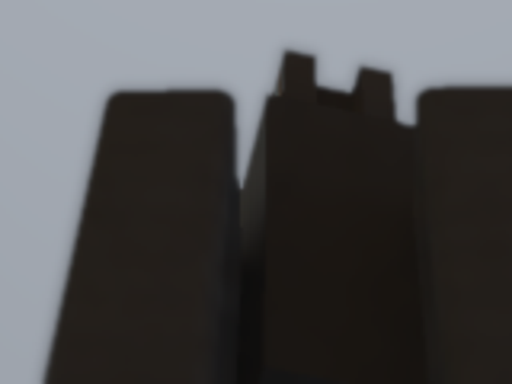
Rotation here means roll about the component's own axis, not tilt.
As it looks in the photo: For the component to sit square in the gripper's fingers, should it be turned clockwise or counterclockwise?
Counterclockwise
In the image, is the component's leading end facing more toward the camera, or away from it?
Away
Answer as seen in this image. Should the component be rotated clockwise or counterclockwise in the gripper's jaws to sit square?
Counterclockwise
